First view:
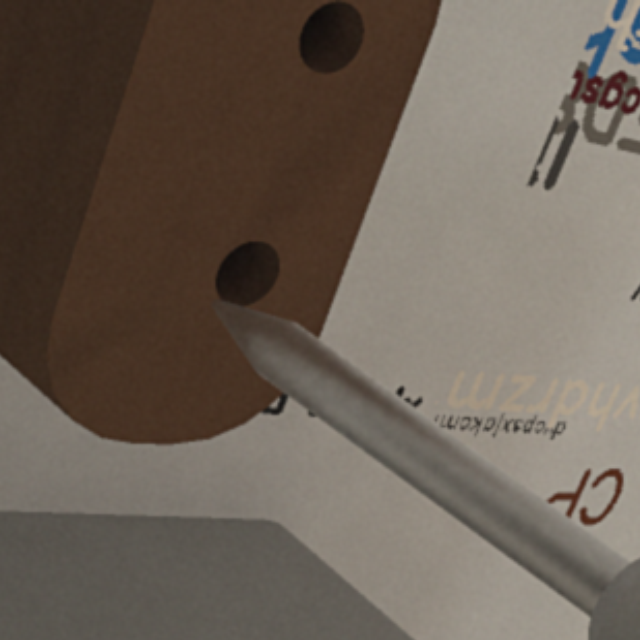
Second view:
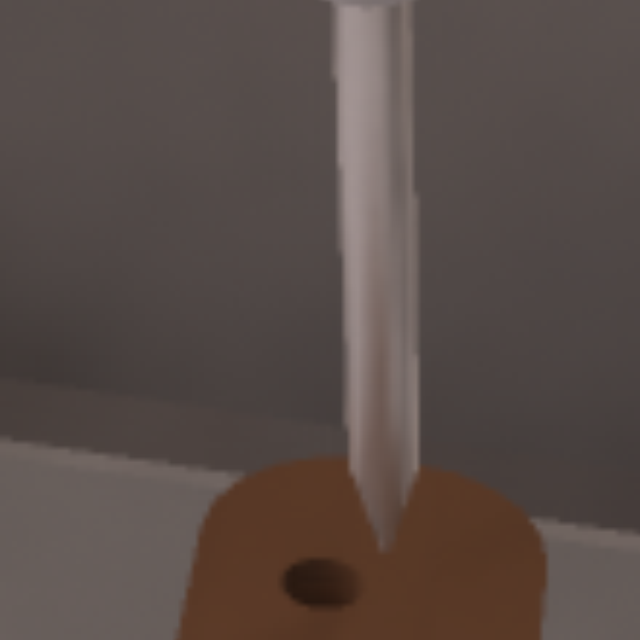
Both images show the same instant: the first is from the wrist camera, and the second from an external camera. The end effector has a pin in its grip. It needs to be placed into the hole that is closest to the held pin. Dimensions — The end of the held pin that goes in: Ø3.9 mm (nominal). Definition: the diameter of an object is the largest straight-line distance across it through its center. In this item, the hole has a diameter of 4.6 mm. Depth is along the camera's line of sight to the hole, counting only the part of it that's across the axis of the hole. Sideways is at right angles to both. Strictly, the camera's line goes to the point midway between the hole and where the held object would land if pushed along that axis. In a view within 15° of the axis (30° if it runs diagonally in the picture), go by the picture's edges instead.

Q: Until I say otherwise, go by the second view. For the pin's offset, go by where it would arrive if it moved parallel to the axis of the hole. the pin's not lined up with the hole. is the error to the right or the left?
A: to the right

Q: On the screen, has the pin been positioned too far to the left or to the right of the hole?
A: It has been positioned too far to the right.

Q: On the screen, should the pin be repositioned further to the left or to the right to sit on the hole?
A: It should be repositioned further to the left.

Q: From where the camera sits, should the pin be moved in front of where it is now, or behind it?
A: in front

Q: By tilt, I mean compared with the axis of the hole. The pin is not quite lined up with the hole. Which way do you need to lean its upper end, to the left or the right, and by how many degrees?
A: To the right, 6°

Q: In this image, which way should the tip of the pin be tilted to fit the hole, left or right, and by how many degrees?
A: Left, 6 degrees

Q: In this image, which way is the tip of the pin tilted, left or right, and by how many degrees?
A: Right, 6 degrees
